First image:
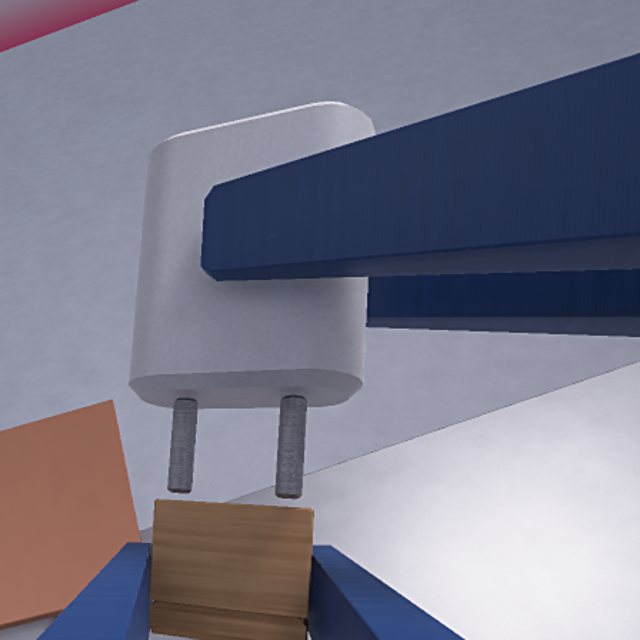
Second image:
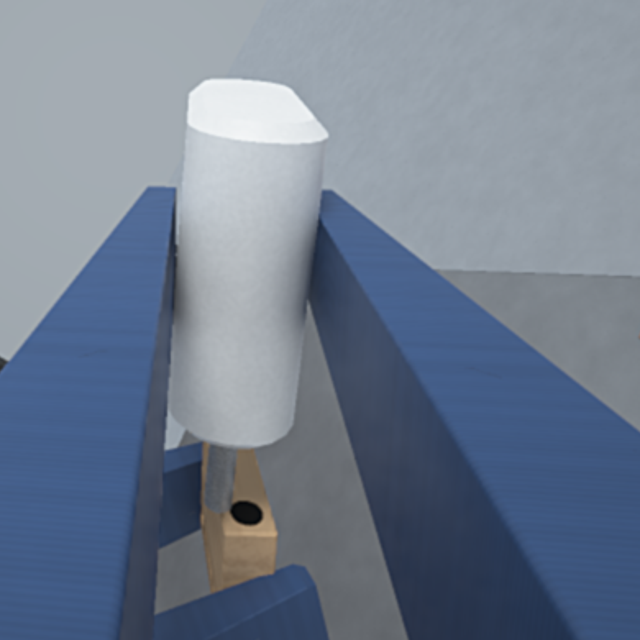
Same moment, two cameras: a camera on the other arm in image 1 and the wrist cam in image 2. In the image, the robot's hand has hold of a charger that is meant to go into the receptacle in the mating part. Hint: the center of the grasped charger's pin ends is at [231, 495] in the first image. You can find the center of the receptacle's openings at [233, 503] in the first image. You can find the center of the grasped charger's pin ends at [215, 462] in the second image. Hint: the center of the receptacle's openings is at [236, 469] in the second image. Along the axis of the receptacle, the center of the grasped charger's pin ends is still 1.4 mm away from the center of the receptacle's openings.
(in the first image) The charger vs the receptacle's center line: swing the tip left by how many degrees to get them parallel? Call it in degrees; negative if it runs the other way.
-1
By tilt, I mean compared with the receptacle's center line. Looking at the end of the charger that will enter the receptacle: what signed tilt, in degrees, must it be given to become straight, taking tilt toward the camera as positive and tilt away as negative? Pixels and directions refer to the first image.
-3°
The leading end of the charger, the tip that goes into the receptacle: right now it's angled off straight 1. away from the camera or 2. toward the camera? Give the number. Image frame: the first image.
2
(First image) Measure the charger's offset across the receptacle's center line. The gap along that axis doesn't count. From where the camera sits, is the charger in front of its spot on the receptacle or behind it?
in front
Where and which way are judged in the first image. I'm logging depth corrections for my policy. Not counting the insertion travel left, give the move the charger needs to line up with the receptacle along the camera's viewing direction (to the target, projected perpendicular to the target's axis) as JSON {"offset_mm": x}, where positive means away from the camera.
{"offset_mm": 3.6}
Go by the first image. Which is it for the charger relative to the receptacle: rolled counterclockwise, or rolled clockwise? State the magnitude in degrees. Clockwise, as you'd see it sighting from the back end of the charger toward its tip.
clockwise, 6°
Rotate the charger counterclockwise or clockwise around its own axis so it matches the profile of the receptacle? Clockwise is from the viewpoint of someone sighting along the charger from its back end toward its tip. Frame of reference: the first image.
counterclockwise
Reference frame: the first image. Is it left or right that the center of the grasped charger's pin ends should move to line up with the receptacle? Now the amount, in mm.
right, 0.5 mm
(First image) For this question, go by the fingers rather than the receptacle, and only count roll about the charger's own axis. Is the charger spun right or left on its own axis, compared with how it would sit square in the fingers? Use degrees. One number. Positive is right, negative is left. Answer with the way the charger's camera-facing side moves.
0
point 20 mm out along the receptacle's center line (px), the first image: [240, 392]
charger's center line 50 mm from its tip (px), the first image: [250, 217]
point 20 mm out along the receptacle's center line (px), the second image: [241, 364]
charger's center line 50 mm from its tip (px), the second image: [243, 184]
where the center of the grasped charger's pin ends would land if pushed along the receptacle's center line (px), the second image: [215, 470]
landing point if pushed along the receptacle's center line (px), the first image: [231, 503]
